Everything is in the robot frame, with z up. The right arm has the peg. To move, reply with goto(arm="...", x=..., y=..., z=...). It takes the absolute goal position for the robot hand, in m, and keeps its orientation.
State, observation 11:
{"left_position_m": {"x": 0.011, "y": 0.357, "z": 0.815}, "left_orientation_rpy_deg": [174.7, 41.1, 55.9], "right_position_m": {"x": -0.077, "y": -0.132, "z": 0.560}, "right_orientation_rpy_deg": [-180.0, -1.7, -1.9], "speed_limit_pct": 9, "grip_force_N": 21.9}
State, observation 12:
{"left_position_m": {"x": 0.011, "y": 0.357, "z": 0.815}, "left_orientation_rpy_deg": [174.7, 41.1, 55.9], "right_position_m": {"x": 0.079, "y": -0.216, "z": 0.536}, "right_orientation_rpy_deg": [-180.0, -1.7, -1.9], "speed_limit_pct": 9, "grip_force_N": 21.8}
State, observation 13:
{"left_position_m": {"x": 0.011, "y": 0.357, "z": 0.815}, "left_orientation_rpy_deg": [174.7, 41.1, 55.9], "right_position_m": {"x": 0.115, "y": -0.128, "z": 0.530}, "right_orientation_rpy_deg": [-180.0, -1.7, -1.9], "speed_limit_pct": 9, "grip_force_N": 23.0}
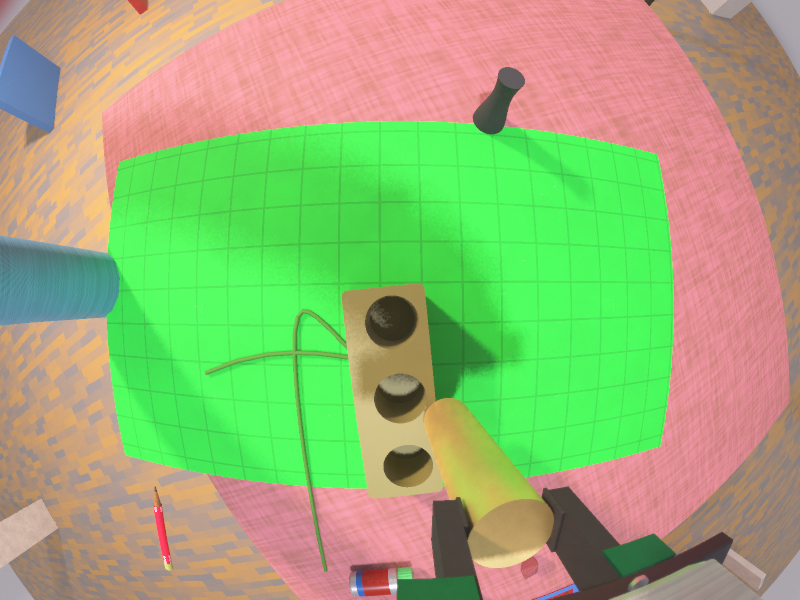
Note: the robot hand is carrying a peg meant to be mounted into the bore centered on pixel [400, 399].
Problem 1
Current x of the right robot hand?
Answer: 0.115 m
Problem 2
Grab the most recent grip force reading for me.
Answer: 23.0 N
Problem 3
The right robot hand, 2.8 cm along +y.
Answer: goto(arm="right", x=0.115, y=-0.100, z=0.530)
